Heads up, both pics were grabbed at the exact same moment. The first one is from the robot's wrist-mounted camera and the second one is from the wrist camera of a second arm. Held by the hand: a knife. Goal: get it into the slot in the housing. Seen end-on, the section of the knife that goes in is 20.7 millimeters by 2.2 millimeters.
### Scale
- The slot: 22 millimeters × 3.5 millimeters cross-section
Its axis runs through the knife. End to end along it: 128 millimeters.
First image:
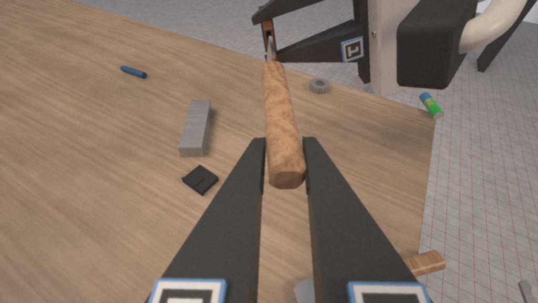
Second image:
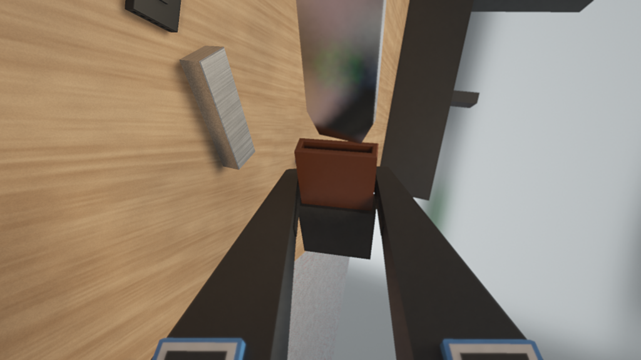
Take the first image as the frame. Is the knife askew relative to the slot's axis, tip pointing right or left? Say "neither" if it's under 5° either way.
neither
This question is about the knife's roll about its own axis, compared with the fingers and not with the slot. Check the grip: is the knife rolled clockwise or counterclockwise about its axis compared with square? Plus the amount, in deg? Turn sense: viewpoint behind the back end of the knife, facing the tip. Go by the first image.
Clockwise, 8°
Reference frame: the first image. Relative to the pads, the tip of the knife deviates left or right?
Left
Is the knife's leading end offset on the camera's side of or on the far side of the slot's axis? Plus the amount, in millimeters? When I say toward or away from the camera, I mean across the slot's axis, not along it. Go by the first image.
Camera's side, 1.0 mm
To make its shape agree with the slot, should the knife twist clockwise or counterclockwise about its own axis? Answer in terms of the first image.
Counterclockwise
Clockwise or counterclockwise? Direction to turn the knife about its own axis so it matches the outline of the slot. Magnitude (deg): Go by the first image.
Counterclockwise, 14°
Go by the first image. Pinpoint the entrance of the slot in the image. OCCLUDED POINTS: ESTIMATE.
[270, 46]
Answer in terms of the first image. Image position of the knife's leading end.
[268, 46]
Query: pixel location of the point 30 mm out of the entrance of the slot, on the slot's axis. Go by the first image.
[273, 64]
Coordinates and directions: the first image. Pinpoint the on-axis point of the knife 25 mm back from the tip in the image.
[270, 61]
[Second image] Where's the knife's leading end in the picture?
[340, 138]
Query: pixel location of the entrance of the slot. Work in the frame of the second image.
[336, 146]
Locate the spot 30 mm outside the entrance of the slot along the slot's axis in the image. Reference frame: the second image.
[334, 46]
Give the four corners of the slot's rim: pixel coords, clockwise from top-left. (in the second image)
[303, 140], [372, 145], [371, 152], [300, 147]
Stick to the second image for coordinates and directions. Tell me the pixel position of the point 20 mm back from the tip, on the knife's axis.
[339, 75]
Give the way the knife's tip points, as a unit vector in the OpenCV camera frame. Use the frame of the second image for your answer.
[0.05, 0.72, 0.69]
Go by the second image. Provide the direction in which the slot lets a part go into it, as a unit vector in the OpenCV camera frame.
[0.05, 0.72, 0.69]
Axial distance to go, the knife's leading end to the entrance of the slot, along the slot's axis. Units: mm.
2.1 mm
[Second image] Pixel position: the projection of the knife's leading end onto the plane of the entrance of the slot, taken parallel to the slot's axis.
[340, 143]
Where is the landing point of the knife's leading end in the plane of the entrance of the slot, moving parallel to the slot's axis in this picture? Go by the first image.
[268, 45]
